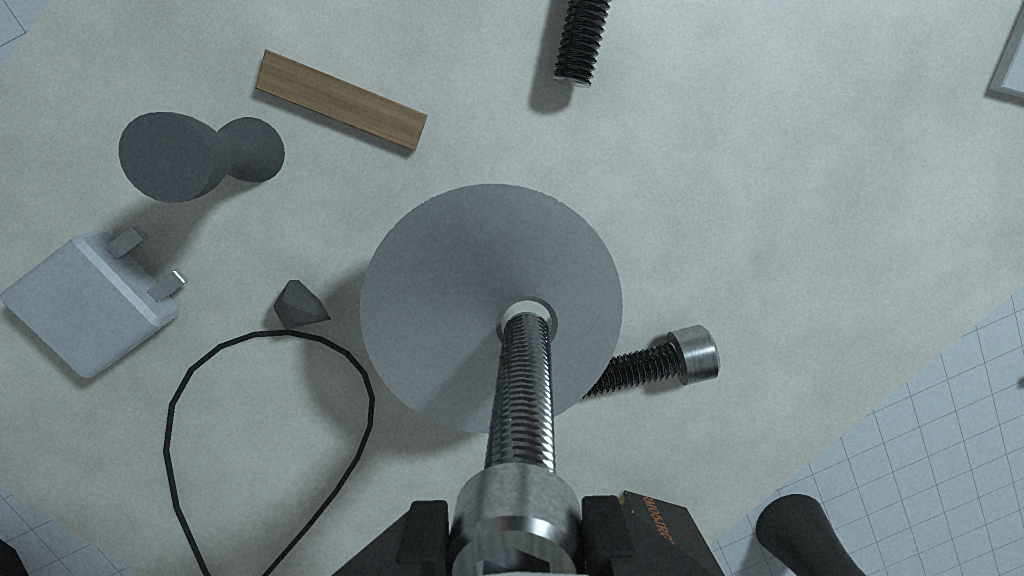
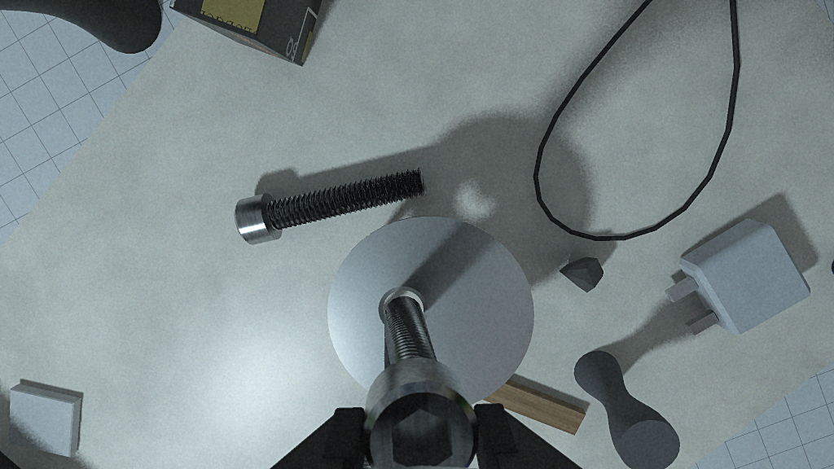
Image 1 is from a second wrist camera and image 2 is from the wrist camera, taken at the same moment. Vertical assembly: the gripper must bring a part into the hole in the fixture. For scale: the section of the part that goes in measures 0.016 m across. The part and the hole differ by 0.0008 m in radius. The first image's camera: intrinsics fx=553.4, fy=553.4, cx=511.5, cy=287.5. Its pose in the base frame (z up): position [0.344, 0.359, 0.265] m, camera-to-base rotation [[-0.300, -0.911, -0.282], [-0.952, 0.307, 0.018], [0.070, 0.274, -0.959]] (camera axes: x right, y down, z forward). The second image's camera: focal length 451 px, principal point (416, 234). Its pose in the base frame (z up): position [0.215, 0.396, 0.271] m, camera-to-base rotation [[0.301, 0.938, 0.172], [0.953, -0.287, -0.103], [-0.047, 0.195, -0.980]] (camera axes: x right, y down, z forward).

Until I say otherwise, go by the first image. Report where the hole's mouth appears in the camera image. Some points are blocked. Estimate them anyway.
(526, 325)
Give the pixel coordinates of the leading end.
(526, 332)
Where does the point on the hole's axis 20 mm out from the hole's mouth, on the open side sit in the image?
(533, 347)
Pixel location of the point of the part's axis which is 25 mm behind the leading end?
(524, 369)
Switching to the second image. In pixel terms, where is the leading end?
(403, 313)
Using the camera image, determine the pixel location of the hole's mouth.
(403, 310)
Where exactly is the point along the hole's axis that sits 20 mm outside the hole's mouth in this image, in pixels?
(399, 328)
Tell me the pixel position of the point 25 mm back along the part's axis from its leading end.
(406, 332)
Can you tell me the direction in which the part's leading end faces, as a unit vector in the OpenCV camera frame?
[-0.07, -0.10, 0.99]
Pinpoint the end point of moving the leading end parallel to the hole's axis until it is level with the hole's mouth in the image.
(404, 309)
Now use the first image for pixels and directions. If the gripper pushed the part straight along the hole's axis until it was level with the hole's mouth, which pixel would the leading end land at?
(525, 326)
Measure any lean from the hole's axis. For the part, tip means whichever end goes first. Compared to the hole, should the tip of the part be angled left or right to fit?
Left.
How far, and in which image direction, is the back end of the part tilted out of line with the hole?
7.9° to the left
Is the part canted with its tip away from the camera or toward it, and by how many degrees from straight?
Tip toward the camera, 3.5°
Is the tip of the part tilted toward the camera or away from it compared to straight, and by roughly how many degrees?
Toward the camera, 3.5°
